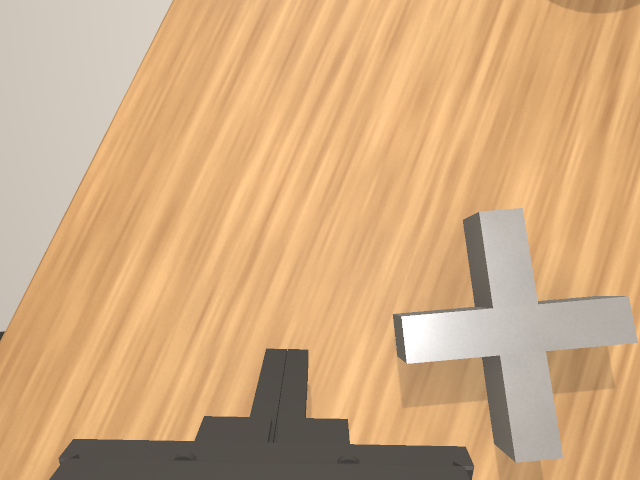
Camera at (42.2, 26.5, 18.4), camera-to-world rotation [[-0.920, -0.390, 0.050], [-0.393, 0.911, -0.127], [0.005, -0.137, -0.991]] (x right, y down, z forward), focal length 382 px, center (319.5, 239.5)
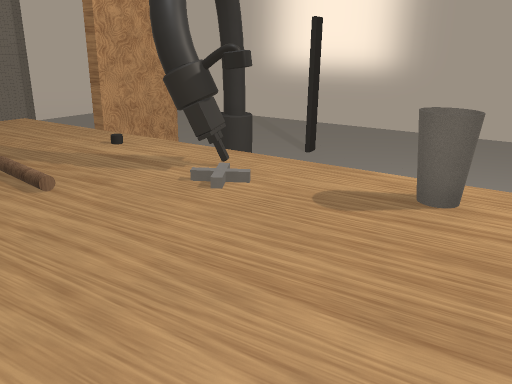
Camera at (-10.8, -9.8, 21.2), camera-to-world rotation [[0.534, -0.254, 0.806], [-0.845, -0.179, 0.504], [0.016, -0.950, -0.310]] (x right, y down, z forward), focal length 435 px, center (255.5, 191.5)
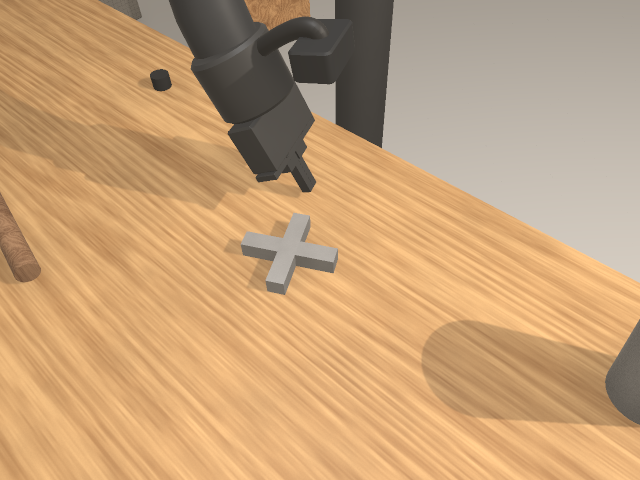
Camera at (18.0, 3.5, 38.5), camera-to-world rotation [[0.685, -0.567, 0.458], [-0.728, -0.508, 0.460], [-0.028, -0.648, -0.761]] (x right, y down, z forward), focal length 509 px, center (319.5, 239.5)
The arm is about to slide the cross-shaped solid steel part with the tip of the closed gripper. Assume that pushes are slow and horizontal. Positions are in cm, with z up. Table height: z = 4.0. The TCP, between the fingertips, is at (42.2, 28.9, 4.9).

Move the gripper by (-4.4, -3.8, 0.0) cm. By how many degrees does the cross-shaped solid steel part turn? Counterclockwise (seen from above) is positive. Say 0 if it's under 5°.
-11

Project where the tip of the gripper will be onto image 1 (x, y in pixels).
(445, 304)

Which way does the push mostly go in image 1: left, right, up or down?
right

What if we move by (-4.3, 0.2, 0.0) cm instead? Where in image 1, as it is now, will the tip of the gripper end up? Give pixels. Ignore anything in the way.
(401, 416)

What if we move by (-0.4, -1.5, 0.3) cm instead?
(316, 323)
